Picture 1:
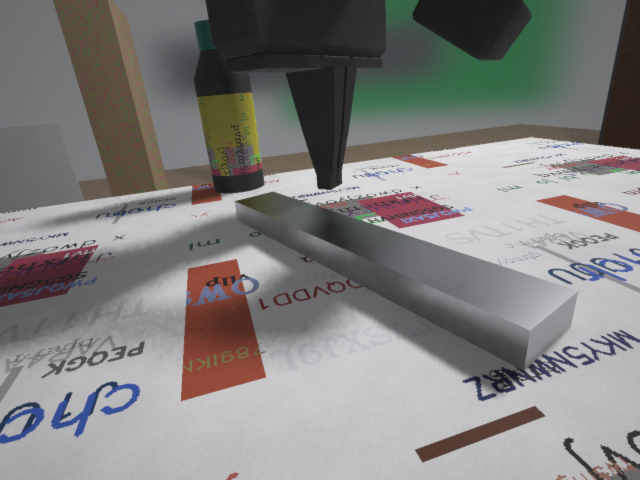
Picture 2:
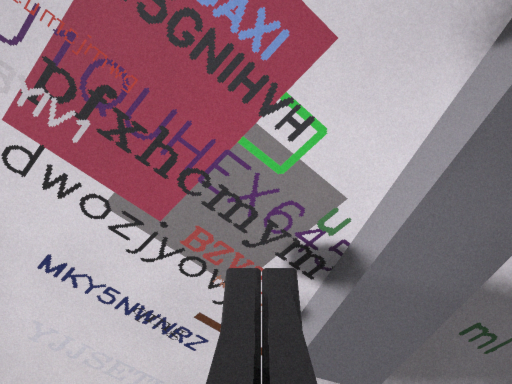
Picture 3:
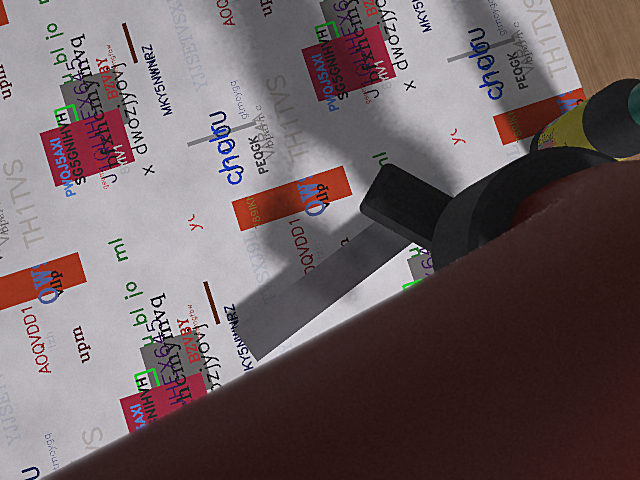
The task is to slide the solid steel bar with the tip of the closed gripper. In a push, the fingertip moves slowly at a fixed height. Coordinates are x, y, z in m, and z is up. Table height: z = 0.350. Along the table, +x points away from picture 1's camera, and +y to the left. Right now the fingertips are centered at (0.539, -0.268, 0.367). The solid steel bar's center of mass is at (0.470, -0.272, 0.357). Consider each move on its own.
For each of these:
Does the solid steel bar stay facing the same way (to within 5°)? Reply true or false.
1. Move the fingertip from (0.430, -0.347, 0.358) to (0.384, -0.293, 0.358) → false
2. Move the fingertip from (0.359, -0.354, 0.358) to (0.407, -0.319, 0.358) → true
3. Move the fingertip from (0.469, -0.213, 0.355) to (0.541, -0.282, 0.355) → false
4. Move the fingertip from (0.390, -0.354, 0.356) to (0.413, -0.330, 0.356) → true
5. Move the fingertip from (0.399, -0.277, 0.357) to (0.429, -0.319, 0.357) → false
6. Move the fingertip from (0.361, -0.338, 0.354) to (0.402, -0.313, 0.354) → true
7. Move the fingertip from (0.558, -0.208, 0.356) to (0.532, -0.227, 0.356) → true
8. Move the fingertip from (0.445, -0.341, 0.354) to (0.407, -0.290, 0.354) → false
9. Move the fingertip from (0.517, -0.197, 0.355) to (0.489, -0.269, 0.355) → false
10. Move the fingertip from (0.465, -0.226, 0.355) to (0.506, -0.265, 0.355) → false
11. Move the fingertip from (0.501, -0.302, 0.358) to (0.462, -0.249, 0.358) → false
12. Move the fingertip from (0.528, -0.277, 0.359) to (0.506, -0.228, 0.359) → false
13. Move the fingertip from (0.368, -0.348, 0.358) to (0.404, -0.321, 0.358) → true
